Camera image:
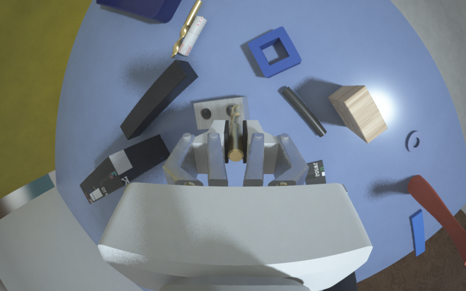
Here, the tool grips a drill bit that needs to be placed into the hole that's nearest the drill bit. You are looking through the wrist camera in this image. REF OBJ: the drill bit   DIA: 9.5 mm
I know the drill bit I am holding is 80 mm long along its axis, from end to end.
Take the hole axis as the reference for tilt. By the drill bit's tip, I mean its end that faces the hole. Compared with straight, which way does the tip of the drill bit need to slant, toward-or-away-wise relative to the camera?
Toward the camera

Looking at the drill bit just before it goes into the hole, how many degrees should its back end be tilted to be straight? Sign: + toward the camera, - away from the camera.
-10°

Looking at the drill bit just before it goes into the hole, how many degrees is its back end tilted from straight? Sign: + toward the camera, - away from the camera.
+10°

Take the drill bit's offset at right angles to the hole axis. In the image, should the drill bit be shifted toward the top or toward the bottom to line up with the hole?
Toward the bottom

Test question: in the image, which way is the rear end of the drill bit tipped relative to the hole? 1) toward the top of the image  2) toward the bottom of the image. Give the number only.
2

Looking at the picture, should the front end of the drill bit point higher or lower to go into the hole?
lower

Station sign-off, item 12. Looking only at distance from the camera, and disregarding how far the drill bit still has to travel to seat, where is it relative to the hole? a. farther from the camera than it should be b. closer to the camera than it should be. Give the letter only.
b

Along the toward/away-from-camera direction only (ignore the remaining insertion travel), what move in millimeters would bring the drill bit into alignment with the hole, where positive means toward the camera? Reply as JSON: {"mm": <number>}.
{"mm": -7.7}

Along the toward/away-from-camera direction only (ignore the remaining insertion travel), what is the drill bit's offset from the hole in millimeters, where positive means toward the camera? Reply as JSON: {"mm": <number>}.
{"mm": 7.7}
